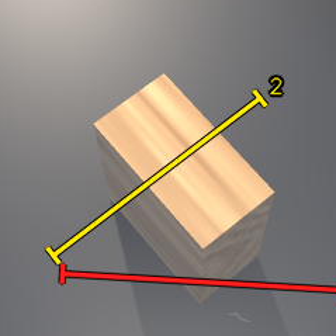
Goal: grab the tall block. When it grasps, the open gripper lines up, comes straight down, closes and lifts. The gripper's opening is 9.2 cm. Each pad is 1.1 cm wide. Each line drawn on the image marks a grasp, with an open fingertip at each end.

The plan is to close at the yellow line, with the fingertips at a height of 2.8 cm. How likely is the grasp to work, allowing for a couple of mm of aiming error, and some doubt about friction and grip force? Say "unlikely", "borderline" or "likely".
likely
